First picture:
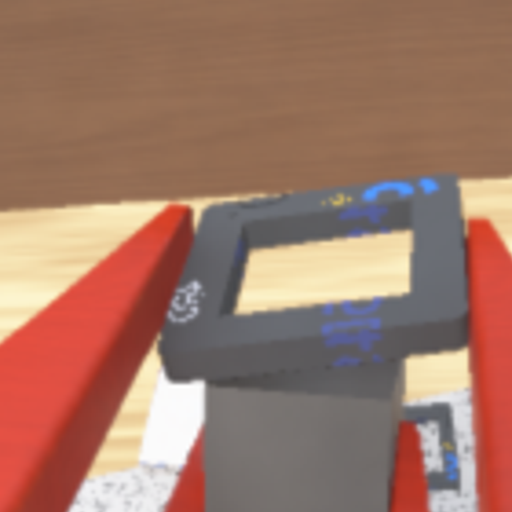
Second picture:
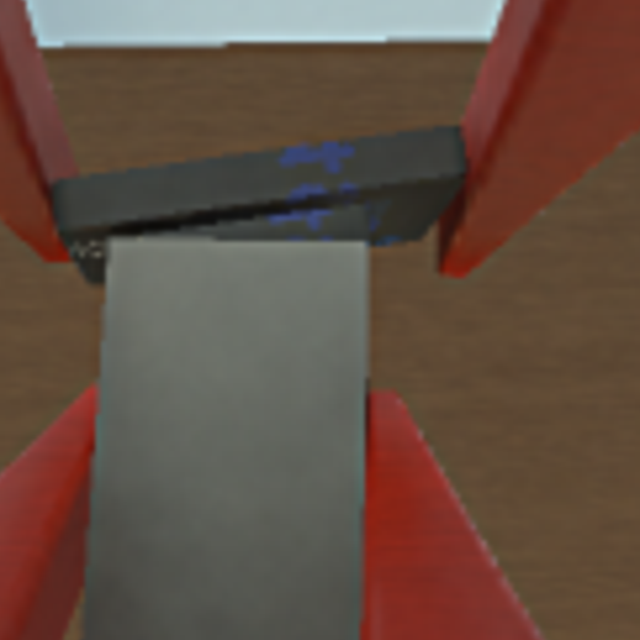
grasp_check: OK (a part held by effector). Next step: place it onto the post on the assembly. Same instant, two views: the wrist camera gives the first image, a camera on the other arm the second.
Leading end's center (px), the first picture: [327, 285]
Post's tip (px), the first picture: [312, 355]
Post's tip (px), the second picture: [247, 284]
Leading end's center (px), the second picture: [261, 237]
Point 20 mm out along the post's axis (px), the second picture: [255, 81]
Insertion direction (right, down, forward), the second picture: [-0.02, 0.95, -0.30]
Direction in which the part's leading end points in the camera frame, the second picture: [0.15, 0.99, -0.08]
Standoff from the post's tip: 6.9 mm
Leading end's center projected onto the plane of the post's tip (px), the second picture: [258, 307]
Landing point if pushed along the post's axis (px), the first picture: [326, 336]

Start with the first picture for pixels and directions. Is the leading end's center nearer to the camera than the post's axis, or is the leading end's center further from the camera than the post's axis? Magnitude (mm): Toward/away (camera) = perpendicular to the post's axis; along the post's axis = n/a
Further, 5.9 mm

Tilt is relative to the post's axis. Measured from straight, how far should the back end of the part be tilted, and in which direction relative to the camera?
12°, away from the camera

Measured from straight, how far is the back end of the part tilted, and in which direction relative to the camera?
12°, toward the camera

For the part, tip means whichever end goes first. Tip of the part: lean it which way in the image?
Left

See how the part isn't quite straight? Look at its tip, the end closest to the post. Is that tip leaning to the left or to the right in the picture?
Right

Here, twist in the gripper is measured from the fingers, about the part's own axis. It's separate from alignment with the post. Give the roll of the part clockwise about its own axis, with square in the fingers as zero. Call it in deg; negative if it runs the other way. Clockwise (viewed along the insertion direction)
-1

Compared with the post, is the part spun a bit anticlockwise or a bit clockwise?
anticlockwise

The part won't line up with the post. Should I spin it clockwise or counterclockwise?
Spin it 4° clockwise.

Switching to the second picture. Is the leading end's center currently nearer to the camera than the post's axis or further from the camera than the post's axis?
Further
